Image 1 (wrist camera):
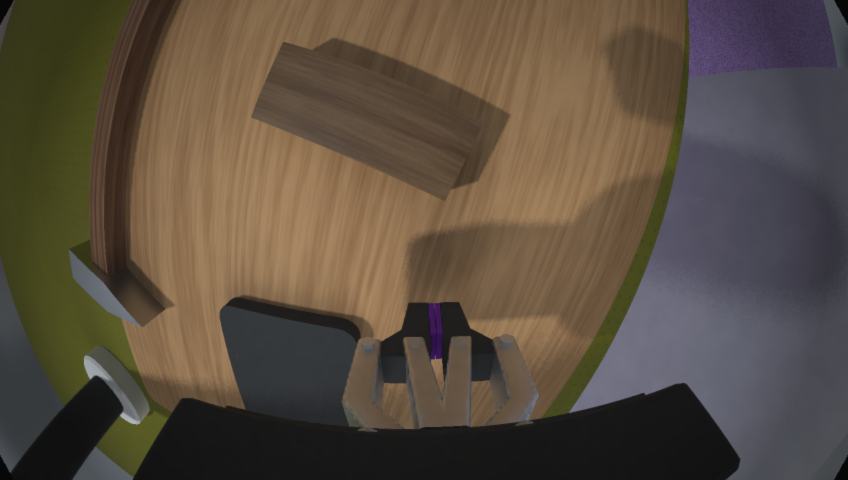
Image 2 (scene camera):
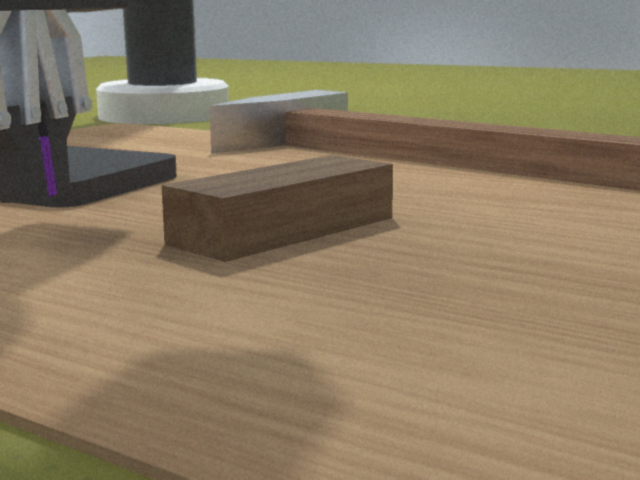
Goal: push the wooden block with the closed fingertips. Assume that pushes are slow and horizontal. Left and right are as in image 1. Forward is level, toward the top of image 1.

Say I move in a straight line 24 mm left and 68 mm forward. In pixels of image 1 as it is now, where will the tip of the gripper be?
[367, 143]

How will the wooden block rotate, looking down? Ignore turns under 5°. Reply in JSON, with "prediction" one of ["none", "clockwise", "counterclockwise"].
{"prediction": "counterclockwise"}

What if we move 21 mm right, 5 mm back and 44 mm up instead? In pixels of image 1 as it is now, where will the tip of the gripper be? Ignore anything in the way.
[508, 400]

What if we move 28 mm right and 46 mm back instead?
[488, 389]

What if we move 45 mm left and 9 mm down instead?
[332, 303]
